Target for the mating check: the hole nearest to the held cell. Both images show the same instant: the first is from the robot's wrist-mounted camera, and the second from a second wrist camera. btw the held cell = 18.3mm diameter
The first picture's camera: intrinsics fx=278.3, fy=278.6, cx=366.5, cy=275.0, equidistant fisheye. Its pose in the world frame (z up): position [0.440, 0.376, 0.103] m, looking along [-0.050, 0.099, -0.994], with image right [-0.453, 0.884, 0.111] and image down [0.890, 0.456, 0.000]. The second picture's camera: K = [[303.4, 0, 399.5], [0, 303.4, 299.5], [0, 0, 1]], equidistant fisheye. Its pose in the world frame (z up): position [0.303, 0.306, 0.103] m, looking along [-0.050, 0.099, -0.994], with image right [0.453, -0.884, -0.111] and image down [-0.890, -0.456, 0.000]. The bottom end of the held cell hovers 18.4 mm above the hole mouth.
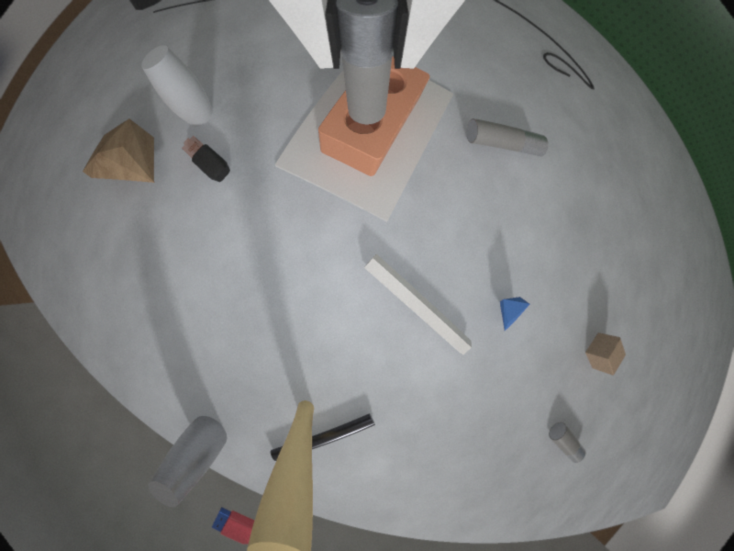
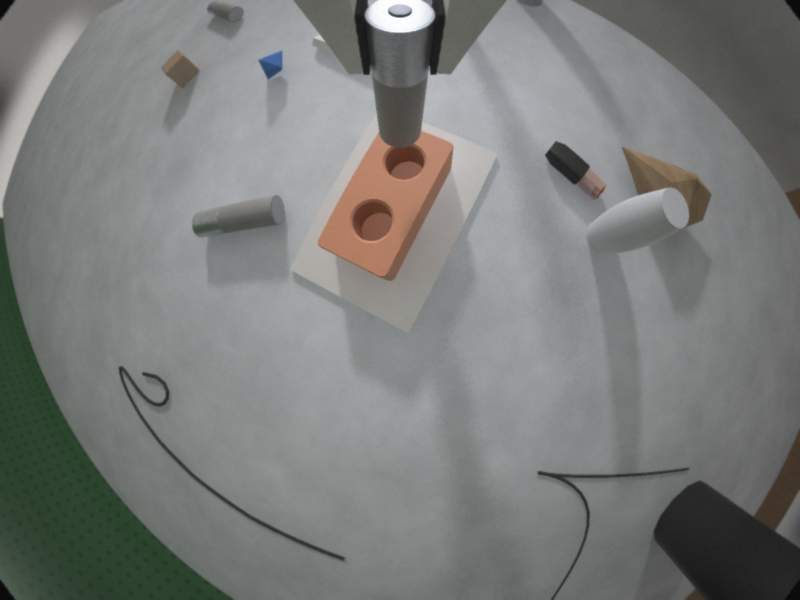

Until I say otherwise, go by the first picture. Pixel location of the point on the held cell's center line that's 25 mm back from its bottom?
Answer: (367, 77)
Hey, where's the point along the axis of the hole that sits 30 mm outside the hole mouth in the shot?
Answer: (369, 85)
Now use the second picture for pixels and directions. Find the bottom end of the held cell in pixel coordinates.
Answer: (399, 130)
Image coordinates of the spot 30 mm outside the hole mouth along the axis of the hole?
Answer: (396, 129)
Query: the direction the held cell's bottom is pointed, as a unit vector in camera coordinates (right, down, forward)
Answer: [0.00, 0.00, 1.00]
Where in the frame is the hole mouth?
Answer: (404, 161)
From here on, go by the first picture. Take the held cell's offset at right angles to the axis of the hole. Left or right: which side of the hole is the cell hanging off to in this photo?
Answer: right
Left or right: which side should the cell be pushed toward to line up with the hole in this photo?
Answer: left
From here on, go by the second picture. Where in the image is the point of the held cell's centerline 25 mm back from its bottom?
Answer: (399, 96)
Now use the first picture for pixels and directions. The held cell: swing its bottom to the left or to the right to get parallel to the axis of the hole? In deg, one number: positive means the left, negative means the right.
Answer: 6
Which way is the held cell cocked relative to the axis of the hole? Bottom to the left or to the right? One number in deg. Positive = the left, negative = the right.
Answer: -6
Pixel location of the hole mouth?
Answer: (363, 117)
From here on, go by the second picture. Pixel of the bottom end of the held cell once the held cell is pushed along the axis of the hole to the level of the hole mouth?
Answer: (404, 149)
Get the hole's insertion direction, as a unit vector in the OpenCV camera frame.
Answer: [0.11, 0.00, 0.99]
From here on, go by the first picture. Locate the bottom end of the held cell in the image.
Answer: (367, 109)
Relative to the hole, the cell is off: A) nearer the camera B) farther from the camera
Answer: A
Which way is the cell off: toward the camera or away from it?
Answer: Toward the camera, 6 mm.
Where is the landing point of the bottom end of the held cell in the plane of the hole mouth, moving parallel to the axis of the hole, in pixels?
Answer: (363, 127)
